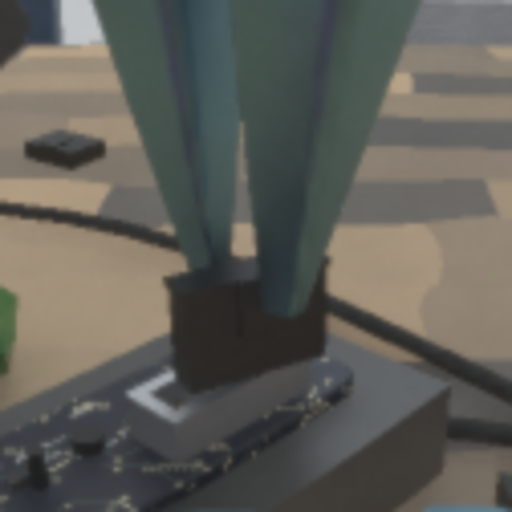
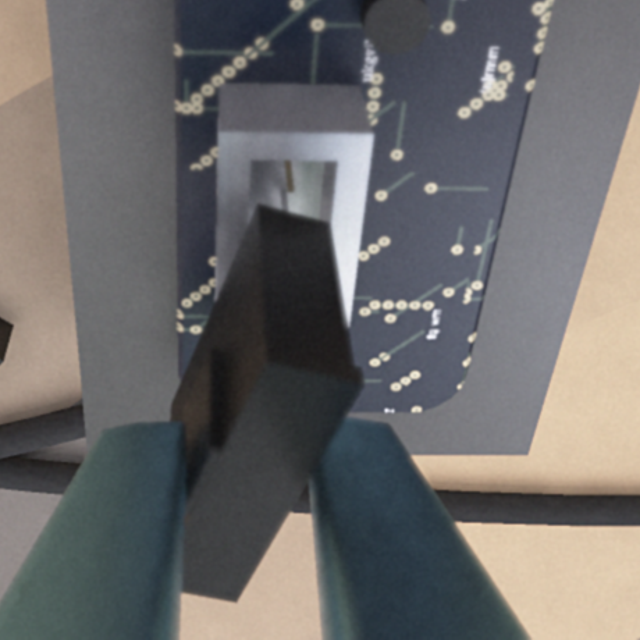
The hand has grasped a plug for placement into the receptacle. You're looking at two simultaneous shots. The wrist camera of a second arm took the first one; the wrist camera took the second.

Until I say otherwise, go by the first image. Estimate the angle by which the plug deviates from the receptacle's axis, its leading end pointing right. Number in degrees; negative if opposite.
0
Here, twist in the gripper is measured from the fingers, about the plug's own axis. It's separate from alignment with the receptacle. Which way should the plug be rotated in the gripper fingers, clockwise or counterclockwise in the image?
Counterclockwise
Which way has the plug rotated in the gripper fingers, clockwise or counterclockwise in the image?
Clockwise
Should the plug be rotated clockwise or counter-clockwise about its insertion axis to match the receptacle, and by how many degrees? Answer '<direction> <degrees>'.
counter-clockwise 17
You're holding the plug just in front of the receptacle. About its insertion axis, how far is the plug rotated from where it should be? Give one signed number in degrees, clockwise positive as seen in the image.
+17°
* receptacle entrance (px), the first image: [220, 370]
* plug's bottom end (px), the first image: [251, 366]
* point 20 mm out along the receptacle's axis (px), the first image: [216, 288]
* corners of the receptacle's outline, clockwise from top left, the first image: [147, 393], [259, 335], [288, 349], [176, 410]
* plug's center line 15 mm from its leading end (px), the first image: [249, 305]
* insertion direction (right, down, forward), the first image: [-0.01, 0.92, 0.38]
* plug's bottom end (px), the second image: [245, 318]
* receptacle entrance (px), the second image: [285, 282]
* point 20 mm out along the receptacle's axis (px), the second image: [298, 419]
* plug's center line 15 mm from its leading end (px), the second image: [247, 419]
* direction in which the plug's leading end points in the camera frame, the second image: [-0.01, -0.53, 0.85]
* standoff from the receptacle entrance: 0.7 mm
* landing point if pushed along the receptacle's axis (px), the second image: [245, 314]
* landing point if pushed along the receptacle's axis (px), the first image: [251, 369]
